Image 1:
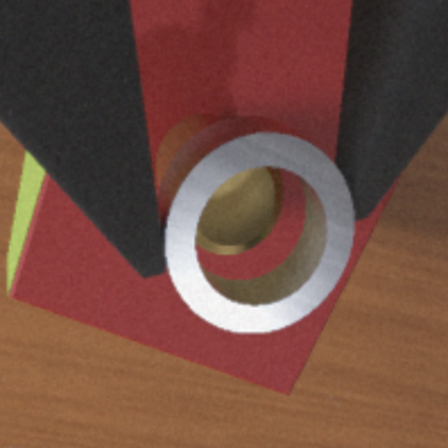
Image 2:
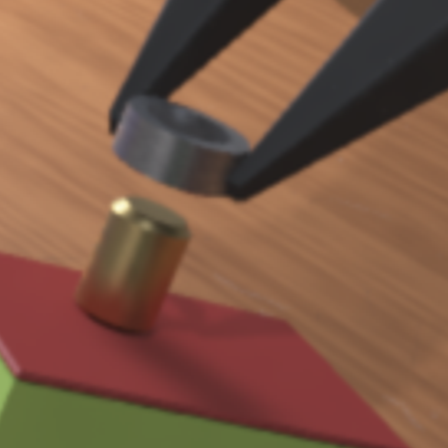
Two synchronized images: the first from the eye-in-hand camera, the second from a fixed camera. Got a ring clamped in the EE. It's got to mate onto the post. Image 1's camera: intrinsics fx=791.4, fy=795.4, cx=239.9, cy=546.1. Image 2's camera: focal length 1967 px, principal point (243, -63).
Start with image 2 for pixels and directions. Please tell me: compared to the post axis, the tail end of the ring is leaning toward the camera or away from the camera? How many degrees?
toward, 2.5°
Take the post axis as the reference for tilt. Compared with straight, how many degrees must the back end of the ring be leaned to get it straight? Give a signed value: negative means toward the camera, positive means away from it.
+2.5°
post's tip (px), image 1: (232, 200)
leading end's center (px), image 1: (244, 216)
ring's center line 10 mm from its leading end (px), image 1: (261, 239)
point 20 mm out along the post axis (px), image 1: (264, 236)
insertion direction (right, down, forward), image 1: [-0.23, -0.58, 0.78]
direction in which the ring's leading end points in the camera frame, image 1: [-0.23, -0.62, 0.75]
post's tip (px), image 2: (155, 210)
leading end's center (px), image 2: (172, 169)
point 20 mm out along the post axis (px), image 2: (192, 124)
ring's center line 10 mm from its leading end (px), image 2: (189, 125)
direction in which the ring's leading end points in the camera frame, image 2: [-0.36, 0.92, 0.15]
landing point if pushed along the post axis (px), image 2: (154, 210)
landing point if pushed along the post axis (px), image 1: (230, 201)
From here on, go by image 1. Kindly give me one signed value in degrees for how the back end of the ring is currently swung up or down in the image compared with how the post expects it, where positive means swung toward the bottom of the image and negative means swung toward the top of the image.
+2.9°
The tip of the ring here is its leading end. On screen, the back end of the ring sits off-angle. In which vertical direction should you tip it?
Up
